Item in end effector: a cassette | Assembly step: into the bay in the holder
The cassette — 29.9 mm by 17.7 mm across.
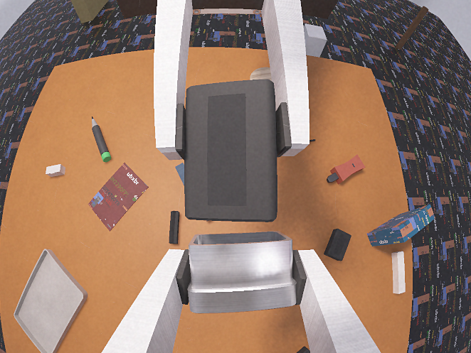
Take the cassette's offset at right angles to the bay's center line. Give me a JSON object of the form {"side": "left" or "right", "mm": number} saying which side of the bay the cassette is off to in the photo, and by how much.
{"side": "left", "mm": 1.8}
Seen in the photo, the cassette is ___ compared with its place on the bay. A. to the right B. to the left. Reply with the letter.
B
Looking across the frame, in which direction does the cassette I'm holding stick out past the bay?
To the left.
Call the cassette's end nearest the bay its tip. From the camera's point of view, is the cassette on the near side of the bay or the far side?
The near side.
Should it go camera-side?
No.
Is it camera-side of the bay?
Yes.
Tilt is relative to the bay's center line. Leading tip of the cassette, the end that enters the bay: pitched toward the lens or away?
Away
